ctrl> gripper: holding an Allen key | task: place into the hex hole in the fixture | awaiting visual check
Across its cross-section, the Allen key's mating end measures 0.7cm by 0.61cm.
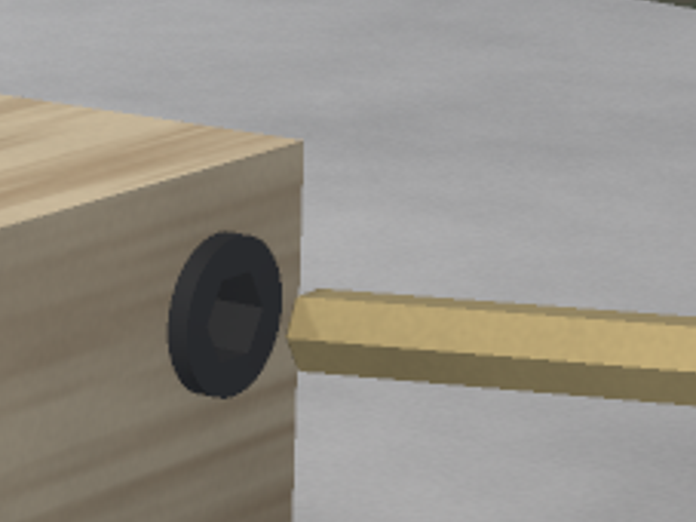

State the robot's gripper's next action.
Swing the Allen key's tail end 5 degrees down in the image and 4 degrees towards the camera, pivoting on its tip. Then guide it straight in.
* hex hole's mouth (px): (235, 317)
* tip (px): (304, 329)
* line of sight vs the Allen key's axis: 61 degrees
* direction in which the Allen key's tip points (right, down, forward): [-0.80, -0.13, 0.58]
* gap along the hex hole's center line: 6.8 mm
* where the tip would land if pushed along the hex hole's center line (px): (235, 316)
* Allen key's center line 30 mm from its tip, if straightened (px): (632, 389)
